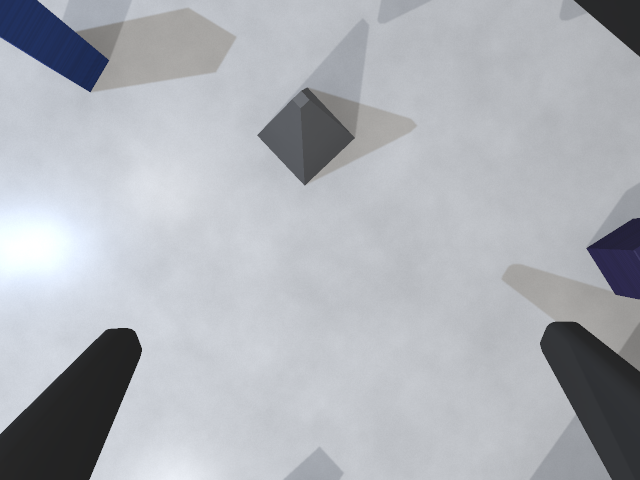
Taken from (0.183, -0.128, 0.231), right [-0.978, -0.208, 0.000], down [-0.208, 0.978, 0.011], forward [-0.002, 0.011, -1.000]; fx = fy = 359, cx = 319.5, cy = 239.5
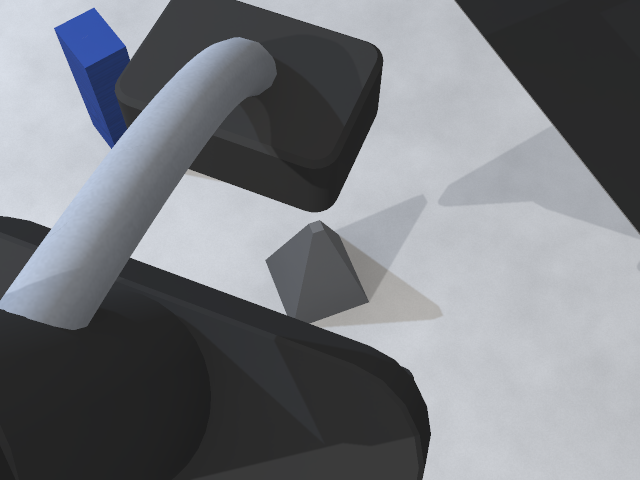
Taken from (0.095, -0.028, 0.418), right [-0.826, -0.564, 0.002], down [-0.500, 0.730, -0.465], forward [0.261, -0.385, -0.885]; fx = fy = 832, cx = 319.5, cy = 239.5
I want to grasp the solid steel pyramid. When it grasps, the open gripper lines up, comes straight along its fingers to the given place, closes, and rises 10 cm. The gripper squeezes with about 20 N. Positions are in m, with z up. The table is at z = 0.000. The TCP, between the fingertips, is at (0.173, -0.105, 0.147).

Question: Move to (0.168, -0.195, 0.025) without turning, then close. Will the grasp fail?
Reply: Yes.

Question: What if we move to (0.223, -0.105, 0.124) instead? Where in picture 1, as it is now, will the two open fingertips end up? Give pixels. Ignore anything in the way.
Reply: (17, 283) and (333, 278)

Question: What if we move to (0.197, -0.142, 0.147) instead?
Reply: (69, 166) and (476, 160)
